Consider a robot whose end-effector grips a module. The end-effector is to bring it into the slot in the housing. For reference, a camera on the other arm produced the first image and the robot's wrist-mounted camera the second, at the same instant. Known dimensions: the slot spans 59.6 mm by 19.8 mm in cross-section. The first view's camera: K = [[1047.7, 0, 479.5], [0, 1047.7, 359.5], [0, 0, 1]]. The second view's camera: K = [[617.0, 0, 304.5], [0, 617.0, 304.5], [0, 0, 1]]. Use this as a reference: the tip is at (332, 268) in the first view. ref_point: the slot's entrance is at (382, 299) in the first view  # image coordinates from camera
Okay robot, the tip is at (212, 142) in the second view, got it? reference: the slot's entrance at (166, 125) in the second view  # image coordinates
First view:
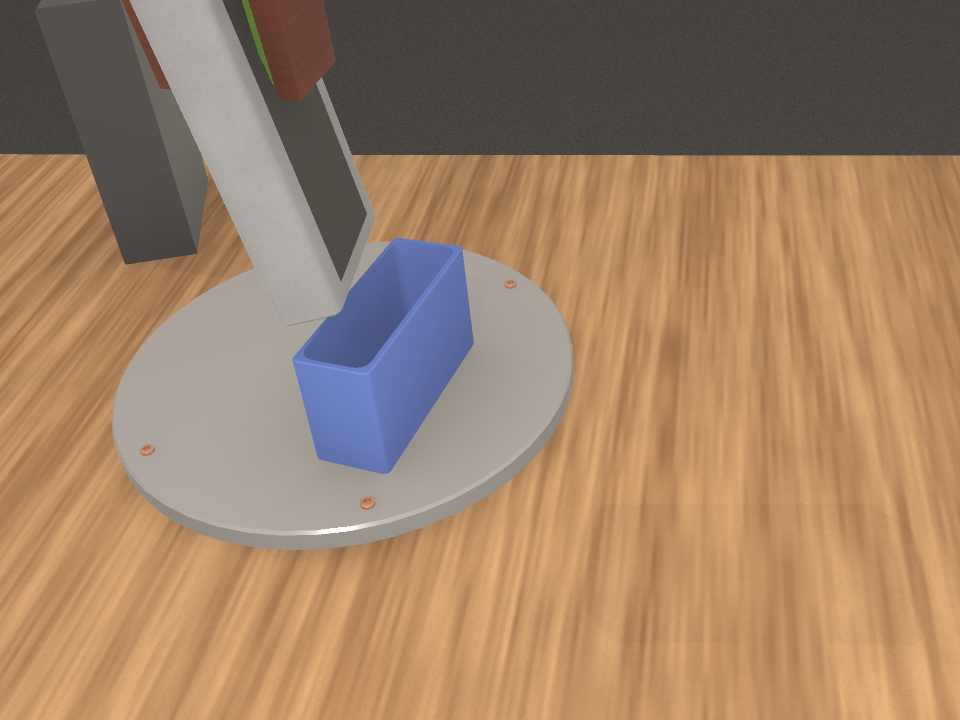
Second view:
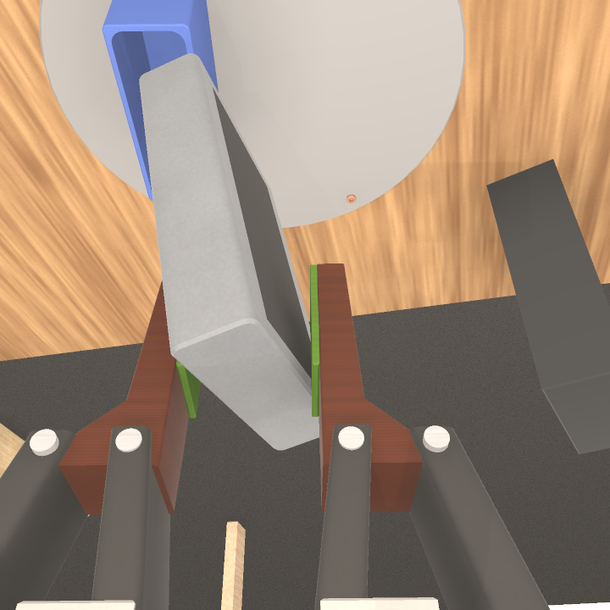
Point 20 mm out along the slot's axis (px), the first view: (371, 237)
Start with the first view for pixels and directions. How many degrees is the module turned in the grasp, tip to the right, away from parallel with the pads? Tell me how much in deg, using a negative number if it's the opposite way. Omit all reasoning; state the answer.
12
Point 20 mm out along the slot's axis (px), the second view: (157, 169)
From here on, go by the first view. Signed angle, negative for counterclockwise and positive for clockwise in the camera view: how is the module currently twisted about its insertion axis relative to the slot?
-18°
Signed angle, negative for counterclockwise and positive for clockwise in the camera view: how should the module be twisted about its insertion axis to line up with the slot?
18°
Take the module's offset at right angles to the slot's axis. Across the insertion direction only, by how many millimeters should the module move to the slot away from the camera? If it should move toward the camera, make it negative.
-8.4 mm
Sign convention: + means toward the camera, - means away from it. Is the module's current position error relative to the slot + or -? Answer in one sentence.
The error is -.
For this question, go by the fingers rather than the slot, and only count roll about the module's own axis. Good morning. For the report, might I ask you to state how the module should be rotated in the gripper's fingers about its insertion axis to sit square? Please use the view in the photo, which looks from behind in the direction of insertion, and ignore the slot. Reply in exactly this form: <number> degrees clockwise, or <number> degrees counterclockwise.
18 degrees clockwise
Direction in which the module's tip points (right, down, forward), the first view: [0.29, 0.81, 0.52]
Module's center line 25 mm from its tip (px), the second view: (225, 200)
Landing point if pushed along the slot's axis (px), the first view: (337, 291)
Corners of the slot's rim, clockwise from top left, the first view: (396, 239), (456, 248), (364, 369), (298, 357)
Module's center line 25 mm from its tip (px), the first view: (298, 188)
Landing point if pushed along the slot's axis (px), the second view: (214, 125)
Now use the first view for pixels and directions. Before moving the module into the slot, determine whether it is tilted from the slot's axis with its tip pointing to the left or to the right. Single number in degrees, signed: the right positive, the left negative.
10
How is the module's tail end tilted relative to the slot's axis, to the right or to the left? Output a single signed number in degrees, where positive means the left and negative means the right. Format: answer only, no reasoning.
10
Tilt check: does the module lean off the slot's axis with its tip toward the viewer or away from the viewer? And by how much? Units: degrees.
7° toward
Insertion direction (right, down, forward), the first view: [0.09, 0.79, 0.61]
